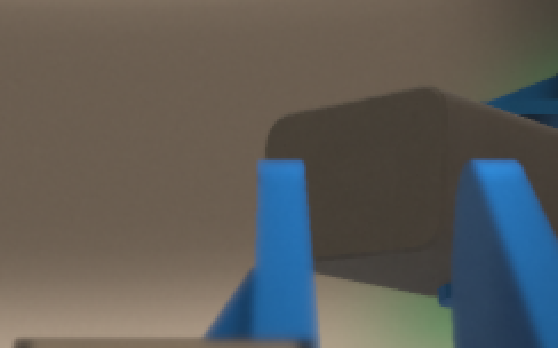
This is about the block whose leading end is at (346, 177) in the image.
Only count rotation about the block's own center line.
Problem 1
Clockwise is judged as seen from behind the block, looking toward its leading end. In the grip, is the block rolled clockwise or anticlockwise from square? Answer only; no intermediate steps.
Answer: Anticlockwise

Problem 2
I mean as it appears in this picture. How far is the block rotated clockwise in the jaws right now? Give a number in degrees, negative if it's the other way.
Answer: 6

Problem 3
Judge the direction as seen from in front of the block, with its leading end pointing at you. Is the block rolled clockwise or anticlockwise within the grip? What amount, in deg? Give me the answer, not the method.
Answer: 6° clockwise

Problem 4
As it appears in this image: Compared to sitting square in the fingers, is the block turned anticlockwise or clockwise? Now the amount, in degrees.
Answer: 6° clockwise

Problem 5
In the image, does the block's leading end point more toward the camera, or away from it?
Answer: Toward
